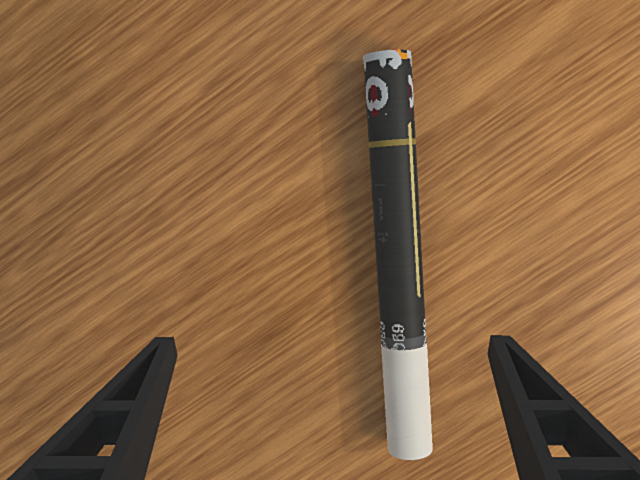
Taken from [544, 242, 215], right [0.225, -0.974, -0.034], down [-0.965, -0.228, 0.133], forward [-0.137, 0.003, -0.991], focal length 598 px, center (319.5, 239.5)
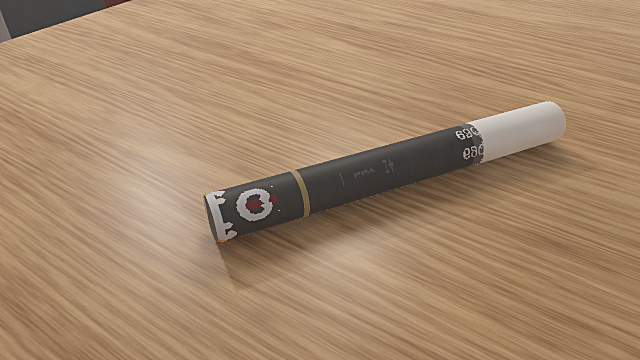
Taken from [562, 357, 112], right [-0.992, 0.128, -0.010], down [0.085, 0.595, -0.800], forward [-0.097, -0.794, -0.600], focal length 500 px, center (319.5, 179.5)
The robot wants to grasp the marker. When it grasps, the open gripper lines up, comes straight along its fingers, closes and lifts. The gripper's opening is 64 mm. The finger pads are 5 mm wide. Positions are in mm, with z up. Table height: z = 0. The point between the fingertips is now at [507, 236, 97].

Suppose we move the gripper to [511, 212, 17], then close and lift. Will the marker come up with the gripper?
No.

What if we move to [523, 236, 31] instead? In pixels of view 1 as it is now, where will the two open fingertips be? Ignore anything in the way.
[242, 235] and [449, 232]

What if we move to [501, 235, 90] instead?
[180, 363] and [474, 362]

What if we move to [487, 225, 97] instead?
[204, 448] and [511, 448]

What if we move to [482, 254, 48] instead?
[143, 360] and [361, 359]
